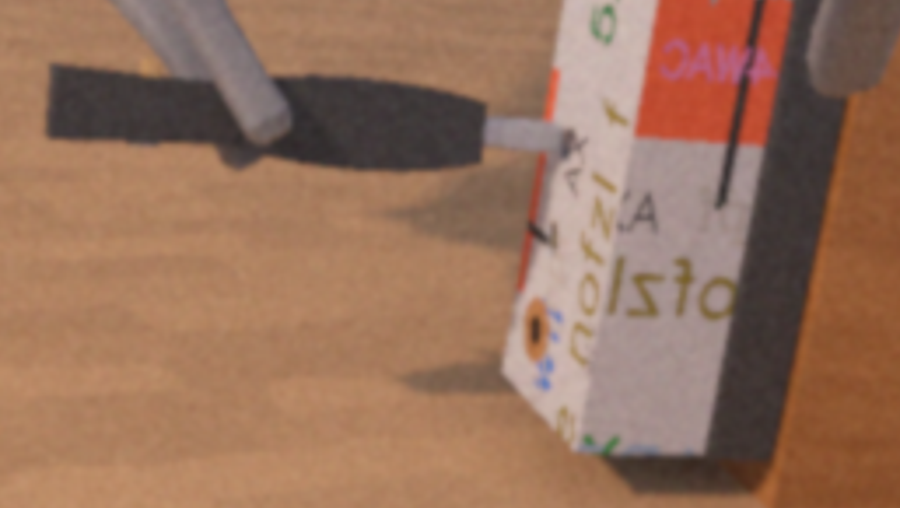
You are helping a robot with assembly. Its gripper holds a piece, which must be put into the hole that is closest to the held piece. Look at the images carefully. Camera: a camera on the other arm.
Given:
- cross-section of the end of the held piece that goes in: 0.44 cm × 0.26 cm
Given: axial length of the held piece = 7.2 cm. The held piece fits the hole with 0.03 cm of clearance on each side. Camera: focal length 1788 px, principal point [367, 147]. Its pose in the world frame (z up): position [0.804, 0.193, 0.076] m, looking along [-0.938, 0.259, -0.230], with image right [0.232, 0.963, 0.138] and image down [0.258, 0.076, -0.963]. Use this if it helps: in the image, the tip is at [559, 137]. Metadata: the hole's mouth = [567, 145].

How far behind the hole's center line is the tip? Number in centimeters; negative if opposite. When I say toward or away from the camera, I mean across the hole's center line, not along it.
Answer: 0.1

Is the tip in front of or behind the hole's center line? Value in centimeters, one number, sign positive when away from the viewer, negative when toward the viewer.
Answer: 0.1

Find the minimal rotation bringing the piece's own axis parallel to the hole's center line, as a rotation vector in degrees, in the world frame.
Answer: [0, 0, 0]

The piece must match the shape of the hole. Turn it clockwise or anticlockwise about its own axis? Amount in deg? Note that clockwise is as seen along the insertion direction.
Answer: Can't tell exactly from this view: probably between 39° clockwise and 14° anticlockwise. I'd look again from closer, or from another side.

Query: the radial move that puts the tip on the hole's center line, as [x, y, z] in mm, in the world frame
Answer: [1.1, 0.0, -0.8]

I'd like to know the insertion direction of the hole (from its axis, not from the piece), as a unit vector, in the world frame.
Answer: [-0.04, 1.00, 0.00]

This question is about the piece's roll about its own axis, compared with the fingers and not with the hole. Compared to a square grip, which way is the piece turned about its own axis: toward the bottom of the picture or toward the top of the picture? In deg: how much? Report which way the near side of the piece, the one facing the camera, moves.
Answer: Can't tell exactly from this view: probably between 5° up and 48° down. A closer look or another angle would help.

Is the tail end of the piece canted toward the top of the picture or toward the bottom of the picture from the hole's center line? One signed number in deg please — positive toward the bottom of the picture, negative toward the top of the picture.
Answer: 0
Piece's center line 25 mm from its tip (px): [392, 125]
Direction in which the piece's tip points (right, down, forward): [0.95, 0.06, 0.30]
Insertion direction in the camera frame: [0.95, 0.06, 0.30]
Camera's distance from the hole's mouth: 25.4 cm
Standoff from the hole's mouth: 0.1 cm
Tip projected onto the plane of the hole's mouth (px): [565, 138]
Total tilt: 0°
